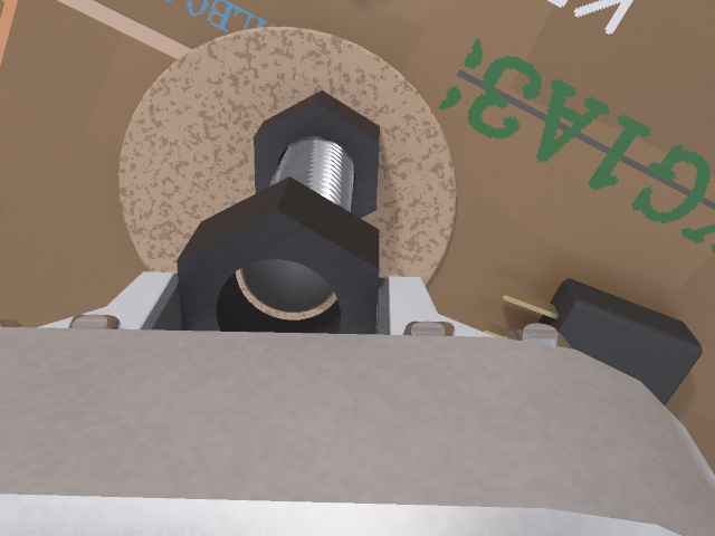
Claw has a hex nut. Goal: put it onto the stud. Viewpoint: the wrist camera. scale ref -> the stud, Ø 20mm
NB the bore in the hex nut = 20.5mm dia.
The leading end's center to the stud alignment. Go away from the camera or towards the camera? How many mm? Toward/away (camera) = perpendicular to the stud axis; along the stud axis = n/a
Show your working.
Leading end at [290, 271], stud at [290, 269]
Gap along the axis ≈ 1.1 mm
Pushed straight on, it lands at [291, 269]
Its miss has a component of 0.3 px towards the camera
Scale that way ≈ 4.82 px/mm
Offset = 0.3 / 4.82 = 0.1 mm
=> away, 0.1 mm
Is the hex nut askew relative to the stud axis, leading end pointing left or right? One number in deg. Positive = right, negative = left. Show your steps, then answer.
Leading end at [290, 271]
10 mm back along its center line: [283, 296]
If it were straight, that would be at [283, 296]
The difference has a component of 0.0 px left
At about 5.83 px/mm, that's 0.0 / 5.83 = 0.0 mm
Its rear end leans asin(0.0 / 10) = 0° that way
=> 0
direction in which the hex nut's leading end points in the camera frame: [0.03, -0.42, 0.91]
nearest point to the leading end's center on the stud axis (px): [289, 271]
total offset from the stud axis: 0.1 mm
